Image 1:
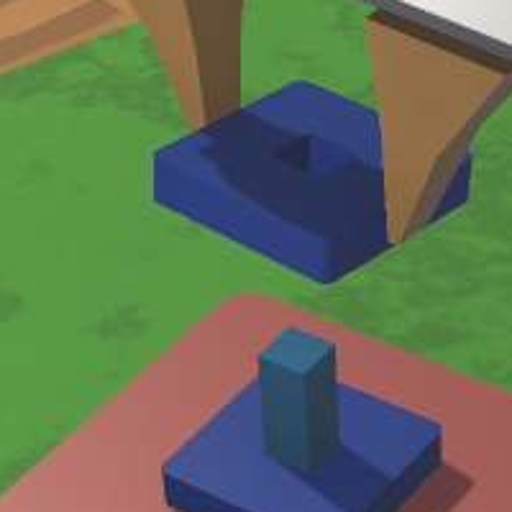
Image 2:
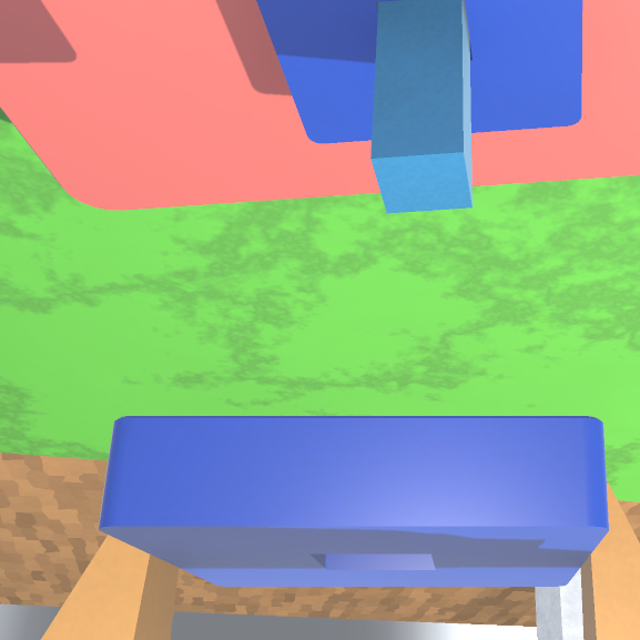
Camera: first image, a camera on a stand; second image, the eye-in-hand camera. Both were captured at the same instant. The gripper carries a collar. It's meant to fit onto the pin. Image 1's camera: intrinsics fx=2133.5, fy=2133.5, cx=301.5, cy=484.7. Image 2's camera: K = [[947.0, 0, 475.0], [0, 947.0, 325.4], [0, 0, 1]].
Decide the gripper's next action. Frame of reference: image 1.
Swing the collar's rear end 5° left and 5° to the near side, pivoting on its leading end. Twist it 5° counterclockwise, as seen from its rear end. Move the collar 5 mm left and 2 mm to the far side. Then push it straight on.

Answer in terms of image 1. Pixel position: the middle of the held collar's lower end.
x=311, y=199

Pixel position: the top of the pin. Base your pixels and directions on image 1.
x=296, y=349

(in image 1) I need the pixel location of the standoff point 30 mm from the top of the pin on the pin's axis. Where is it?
x=289, y=237

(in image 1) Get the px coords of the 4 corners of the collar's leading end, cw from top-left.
x=148, y=199, x=298, y=121, x=472, y=199, x=326, y=288

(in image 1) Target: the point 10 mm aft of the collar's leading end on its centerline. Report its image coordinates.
x=314, y=156

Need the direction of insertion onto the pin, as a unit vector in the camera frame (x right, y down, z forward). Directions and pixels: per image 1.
[0.04, 0.73, 0.68]

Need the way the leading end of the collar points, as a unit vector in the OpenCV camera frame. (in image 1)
[-0.05, 0.79, 0.61]

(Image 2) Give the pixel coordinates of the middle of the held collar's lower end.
x=379, y=471

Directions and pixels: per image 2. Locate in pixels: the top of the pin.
x=423, y=184

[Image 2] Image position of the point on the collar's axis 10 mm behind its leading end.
x=376, y=559

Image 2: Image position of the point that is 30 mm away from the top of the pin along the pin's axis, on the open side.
x=420, y=384

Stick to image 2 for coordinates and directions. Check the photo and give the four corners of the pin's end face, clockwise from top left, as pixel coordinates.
x=370, y=158, x=463, y=152, x=472, y=207, x=386, y=213

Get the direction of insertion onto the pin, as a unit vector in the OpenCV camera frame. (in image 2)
[-0.01, -0.87, 0.49]

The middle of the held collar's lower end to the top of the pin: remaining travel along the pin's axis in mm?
40 mm

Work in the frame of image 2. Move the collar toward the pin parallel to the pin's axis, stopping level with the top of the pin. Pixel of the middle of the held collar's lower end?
x=389, y=193

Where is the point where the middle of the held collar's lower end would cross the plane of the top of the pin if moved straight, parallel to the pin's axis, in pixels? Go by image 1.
x=319, y=353

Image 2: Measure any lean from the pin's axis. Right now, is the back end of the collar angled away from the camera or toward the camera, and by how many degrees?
Away from the camera, 7 degrees
